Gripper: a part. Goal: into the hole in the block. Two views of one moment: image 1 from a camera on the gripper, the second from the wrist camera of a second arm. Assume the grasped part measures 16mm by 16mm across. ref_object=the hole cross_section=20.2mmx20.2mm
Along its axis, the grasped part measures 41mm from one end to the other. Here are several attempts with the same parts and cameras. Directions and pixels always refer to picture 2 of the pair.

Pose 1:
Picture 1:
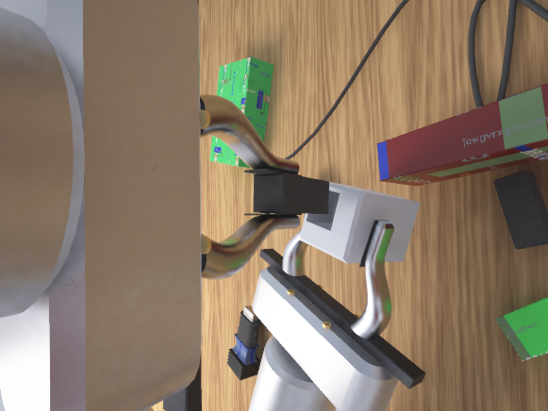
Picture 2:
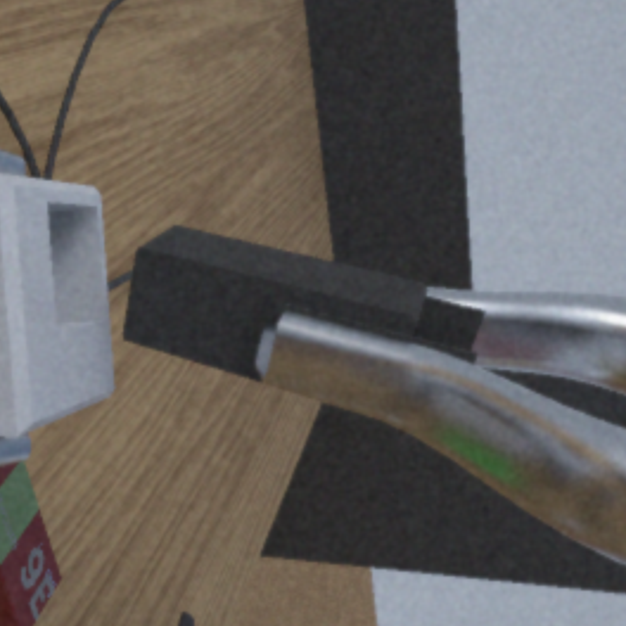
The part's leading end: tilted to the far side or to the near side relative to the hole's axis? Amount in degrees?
near side, 1°

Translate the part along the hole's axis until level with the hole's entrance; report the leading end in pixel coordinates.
(92,284)

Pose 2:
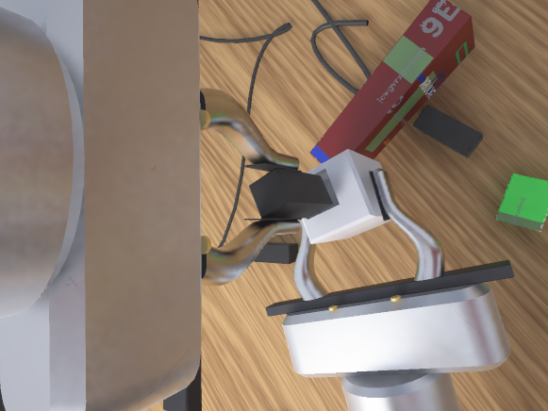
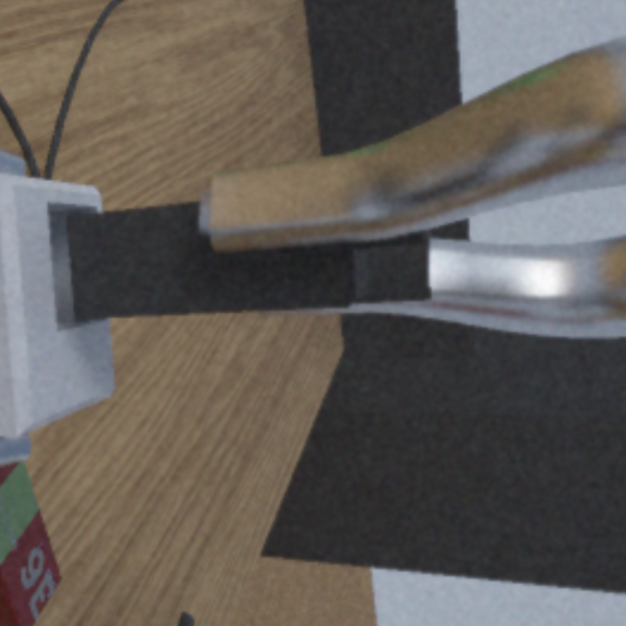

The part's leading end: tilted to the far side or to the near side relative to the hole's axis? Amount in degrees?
far side, 1°

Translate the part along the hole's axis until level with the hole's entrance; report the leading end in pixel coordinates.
(73,265)
